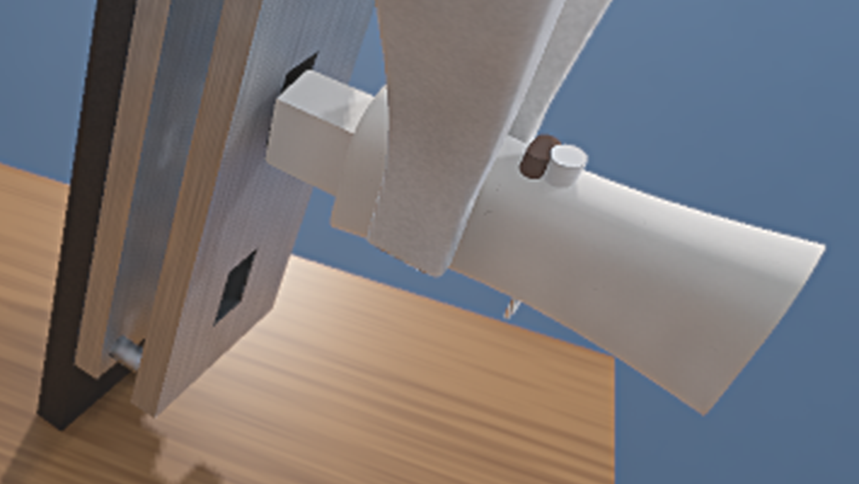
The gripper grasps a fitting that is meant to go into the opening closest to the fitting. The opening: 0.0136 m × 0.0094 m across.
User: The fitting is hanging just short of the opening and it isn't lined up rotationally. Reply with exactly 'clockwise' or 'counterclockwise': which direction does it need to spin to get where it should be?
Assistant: clockwise
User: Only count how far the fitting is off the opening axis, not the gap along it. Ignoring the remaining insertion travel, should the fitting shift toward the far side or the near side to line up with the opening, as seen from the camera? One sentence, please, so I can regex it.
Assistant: It should shift toward the far side.
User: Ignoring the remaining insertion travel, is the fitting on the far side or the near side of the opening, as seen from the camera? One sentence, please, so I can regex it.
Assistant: It is on the near side.
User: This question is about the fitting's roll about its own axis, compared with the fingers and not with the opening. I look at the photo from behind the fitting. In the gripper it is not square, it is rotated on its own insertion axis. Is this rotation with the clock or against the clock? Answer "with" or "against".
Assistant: with
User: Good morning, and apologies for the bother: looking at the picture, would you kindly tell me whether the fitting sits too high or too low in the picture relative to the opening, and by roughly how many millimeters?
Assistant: Too low, by 2.7 mm
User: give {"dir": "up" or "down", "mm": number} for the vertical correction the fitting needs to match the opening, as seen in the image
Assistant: {"dir": "up", "mm": 2.7}
